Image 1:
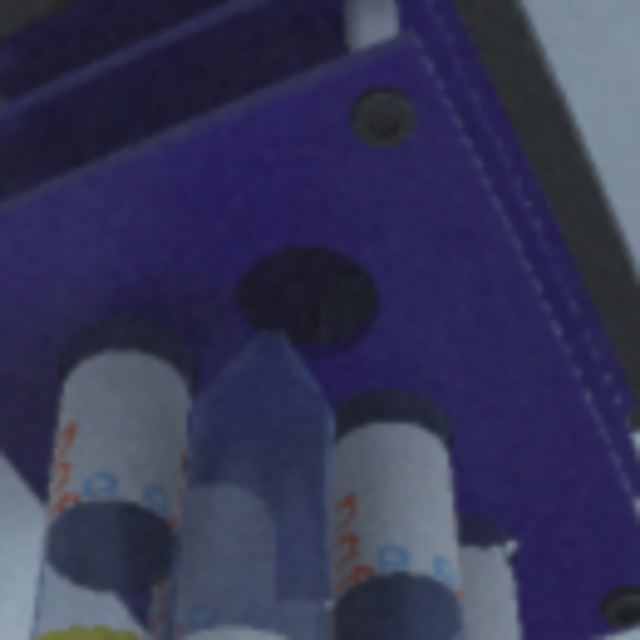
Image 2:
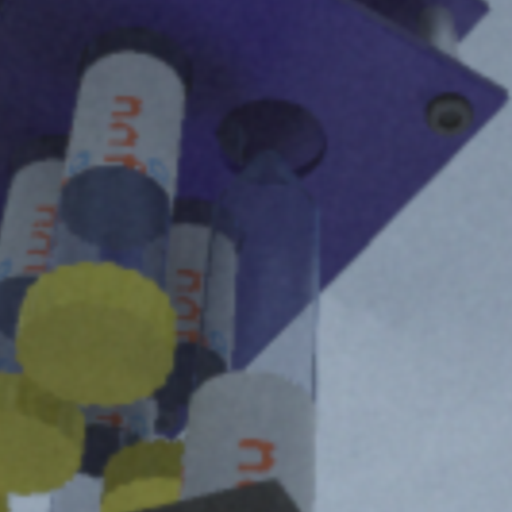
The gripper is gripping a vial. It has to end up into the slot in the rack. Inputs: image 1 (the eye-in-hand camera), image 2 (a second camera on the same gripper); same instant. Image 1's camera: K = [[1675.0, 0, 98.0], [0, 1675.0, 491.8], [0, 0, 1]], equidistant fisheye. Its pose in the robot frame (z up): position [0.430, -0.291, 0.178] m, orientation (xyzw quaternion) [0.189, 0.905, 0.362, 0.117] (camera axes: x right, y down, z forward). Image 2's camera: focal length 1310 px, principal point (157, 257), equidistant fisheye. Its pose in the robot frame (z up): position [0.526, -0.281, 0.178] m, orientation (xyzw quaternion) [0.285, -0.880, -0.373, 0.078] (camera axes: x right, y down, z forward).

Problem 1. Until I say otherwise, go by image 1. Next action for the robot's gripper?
Tilt the vial's rear end 3° right, pivoting on its tip. Shift the vial 3.4 mm right and 2.0 mm farther from the camera. Then guide it straight in.
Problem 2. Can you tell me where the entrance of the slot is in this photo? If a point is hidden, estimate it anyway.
(306, 305)
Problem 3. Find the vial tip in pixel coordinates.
(270, 342)
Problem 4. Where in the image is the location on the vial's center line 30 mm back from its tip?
(249, 581)
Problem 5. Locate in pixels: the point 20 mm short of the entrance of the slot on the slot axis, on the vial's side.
(309, 446)
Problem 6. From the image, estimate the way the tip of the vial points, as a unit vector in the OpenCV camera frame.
[0.13, -0.69, 0.71]
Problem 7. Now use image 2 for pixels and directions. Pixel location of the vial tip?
(269, 160)
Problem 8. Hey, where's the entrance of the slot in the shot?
(271, 143)
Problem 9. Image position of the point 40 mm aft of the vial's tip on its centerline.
(253, 412)
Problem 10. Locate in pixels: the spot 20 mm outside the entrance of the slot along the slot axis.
(268, 254)
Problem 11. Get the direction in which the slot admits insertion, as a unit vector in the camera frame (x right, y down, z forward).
[0.08, -0.70, 0.71]
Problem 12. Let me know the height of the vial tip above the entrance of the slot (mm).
8.1 mm
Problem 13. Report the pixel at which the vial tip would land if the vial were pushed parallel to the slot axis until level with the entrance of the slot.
(270, 118)
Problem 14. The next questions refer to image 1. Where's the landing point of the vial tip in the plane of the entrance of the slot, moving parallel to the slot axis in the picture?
(270, 289)
